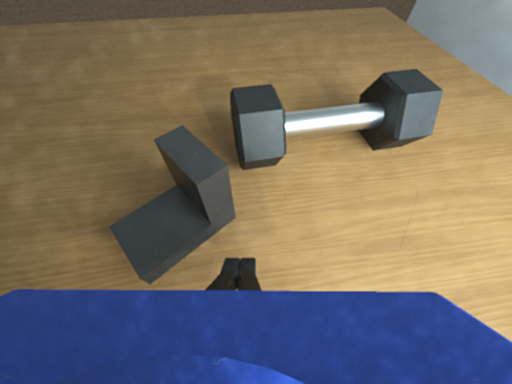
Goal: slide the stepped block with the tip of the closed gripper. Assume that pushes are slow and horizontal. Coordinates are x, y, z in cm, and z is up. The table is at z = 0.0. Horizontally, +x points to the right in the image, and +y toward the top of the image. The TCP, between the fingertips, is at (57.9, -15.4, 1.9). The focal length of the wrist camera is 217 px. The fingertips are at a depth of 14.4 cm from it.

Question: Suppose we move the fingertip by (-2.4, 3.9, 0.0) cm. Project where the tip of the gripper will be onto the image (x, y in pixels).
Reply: (210, 211)

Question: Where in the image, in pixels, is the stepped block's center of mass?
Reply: (185, 202)

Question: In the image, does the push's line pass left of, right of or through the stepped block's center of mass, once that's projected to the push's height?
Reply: Right of it

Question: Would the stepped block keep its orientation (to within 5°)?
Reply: No.

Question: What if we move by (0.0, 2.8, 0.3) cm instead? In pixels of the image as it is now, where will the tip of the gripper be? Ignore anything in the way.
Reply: (241, 223)

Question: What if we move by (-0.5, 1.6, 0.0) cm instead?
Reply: (234, 240)
